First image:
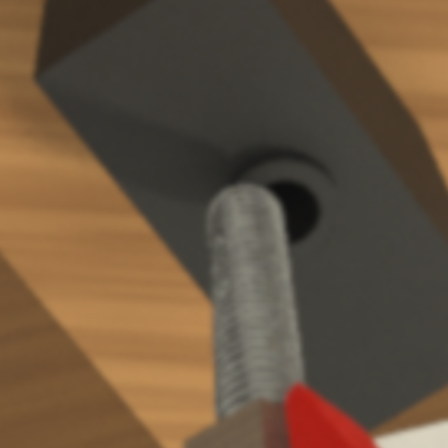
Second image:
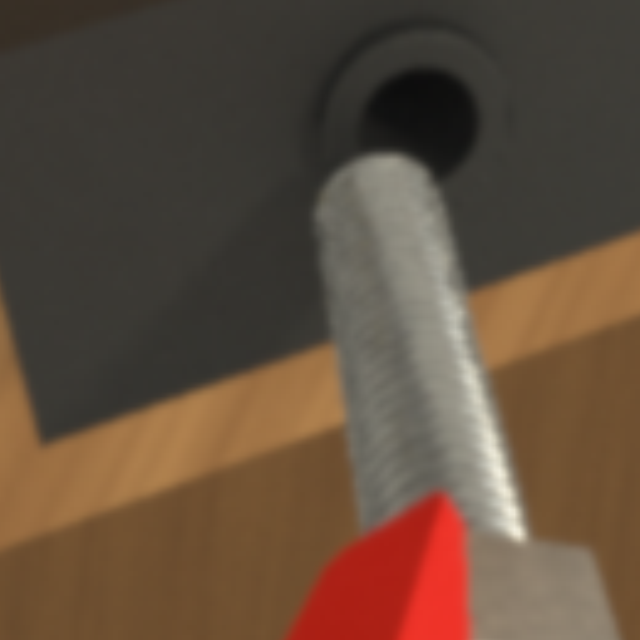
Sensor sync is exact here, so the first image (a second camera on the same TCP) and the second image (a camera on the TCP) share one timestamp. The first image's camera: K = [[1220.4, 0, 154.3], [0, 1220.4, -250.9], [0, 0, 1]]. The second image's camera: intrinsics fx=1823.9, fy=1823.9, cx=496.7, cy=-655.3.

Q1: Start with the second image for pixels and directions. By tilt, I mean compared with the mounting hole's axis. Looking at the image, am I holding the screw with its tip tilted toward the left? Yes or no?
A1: No

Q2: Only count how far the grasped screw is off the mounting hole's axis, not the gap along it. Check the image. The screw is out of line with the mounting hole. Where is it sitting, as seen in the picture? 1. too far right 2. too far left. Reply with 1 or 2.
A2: 2

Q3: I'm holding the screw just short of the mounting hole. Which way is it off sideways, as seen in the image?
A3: Left.

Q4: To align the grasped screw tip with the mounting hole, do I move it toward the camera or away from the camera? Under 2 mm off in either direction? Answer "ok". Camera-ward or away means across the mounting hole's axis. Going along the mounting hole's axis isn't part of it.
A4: toward

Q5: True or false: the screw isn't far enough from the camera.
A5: False

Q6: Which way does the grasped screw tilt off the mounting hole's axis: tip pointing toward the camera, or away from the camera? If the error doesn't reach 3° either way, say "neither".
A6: neither

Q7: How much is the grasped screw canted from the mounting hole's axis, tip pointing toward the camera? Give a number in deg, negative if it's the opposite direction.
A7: 1
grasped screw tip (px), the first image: (245, 216)
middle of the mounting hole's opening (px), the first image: (283, 212)
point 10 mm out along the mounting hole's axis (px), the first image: (293, 258)
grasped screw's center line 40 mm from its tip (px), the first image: (263, 441)
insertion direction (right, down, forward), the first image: [-0.03, -0.22, 0.97]
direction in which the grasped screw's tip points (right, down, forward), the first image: [0.03, -0.20, 0.98]
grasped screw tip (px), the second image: (377, 210)
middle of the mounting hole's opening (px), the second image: (419, 127)
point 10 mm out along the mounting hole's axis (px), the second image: (443, 190)
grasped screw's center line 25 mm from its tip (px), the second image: (422, 426)
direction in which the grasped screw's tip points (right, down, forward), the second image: [-0.18, -0.10, 0.98]
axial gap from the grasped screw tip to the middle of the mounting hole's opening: 4 mm
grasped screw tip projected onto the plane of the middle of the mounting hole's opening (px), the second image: (370, 186)
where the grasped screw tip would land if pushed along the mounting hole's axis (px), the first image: (242, 200)
